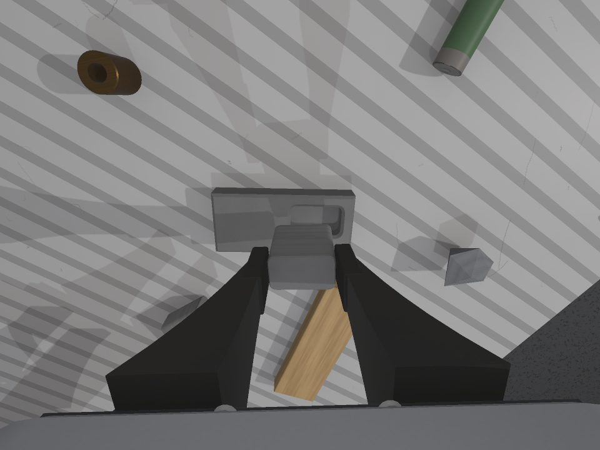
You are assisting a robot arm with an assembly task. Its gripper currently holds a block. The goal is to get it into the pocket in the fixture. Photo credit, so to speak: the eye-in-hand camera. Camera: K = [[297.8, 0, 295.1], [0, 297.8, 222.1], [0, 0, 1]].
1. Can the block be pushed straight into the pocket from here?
No. Tilt the block's tail end 4 degrees right and 2 degrees closer to the camera, pivoting on its leading end. Roll it 4 degrees clockwise, as seen from its tail end. Shift the block 10 mm right. Then push it straight in.

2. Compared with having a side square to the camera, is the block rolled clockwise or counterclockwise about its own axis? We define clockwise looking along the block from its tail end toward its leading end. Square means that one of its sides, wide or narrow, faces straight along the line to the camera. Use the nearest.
counterclockwise

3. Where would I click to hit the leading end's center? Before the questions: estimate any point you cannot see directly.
[303, 239]

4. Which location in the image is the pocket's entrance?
[316, 222]

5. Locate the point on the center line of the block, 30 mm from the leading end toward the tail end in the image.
[302, 265]

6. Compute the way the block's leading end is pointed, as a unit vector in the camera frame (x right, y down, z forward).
[0.04, -0.43, 0.90]

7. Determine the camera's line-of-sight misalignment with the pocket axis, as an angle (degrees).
23 degrees

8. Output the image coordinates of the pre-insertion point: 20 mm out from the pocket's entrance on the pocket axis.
[318, 234]

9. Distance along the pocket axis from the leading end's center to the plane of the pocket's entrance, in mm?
24 mm

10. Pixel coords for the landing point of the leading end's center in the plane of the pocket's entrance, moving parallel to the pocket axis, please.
[301, 224]
